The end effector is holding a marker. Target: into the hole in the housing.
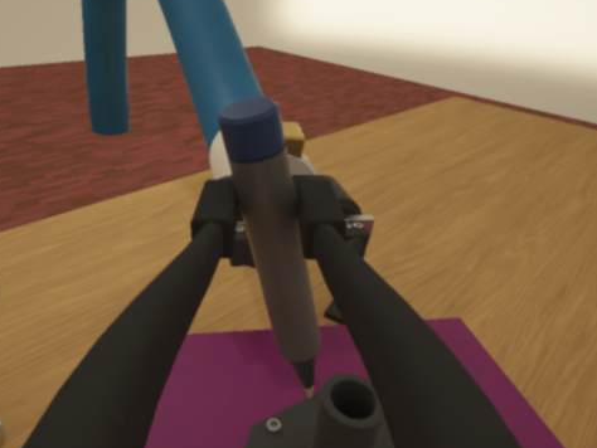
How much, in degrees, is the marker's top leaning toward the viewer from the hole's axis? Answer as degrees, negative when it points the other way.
9

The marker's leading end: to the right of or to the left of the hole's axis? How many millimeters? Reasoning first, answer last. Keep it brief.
Bottom at [310, 395], hole at [353, 398]
Gap along the axis ≈ 0.9 mm
Pushed straight in, it lands at [310, 397]
Its miss has a component of 42.8 px to the left
Scale that way ≈ 2.74 px/mm
Offset = 42.8 / 2.74 = 15.6 mm
Answer: Left, 15.6 mm

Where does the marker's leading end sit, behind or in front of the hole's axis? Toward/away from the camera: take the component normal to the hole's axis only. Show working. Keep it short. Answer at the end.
Bottom at [310, 395], hole at [353, 398]
Gap along the axis ≈ 0.9 mm
Pushed straight in, it lands at [310, 397]
Its miss has a component of 12.2 px toward the viewer
Scale that way ≈ 2.13 px/mm
Offset = 12.2 / 2.13 = 5.7 mm
Answer: In front

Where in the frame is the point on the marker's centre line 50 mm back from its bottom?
[289, 299]

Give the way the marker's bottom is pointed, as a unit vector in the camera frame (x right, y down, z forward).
[0.20, 0.83, 0.51]

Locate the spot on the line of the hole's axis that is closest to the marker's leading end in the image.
[353, 396]

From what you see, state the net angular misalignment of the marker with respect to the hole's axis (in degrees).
16°
